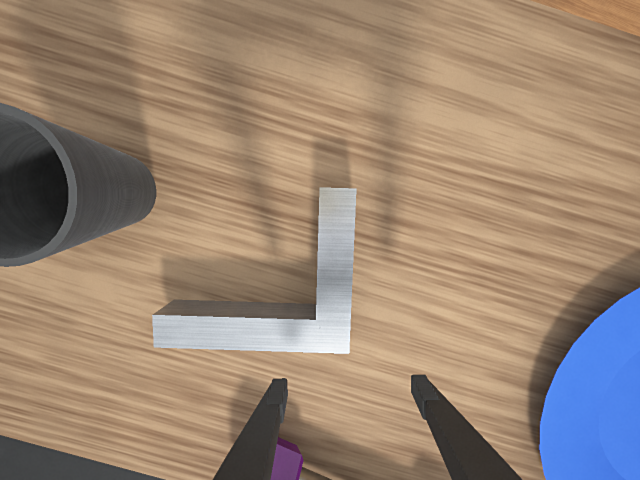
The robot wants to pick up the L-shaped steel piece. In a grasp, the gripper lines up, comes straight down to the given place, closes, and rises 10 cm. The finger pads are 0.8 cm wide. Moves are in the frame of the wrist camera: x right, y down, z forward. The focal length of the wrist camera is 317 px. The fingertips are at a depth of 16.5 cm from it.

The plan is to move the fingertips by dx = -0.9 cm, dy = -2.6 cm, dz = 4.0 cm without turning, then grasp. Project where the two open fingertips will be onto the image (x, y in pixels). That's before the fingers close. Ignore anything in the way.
(280, 318) and (378, 315)

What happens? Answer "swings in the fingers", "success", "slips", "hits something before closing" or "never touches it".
hits something before closing

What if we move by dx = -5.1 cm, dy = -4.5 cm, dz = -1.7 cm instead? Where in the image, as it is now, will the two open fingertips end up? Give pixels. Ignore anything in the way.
(175, 307) and (311, 303)

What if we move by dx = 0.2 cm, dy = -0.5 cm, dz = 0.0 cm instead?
(292, 377) and (414, 374)

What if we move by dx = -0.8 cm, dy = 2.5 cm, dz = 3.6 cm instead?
(280, 400) and (381, 397)

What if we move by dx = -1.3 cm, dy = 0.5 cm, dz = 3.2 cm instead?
(272, 371) and (375, 368)

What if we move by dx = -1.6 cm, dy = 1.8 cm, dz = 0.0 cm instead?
(256, 421) and (379, 418)

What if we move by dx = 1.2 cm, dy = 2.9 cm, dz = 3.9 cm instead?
(311, 404) and (411, 401)

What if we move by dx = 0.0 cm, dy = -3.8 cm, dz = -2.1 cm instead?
(283, 323) and (423, 319)
